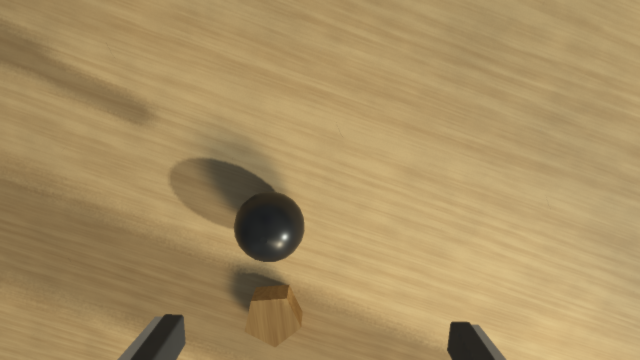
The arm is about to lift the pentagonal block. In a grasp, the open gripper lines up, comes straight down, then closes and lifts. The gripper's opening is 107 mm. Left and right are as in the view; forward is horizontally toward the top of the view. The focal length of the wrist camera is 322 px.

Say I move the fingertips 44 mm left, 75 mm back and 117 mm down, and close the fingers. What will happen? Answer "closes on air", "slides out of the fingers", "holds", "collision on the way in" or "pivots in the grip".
holds

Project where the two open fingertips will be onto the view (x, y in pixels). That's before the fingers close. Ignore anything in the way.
(198, 313) and (330, 316)

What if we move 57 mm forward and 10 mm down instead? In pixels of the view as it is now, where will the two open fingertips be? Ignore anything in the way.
(182, 187) and (450, 194)

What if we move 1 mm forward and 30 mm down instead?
(210, 287) and (425, 293)

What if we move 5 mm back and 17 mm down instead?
(201, 314) and (433, 320)

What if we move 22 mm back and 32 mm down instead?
(214, 324) and (421, 330)

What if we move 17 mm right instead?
(225, 329) and (489, 336)

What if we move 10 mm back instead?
(188, 349) and (446, 356)
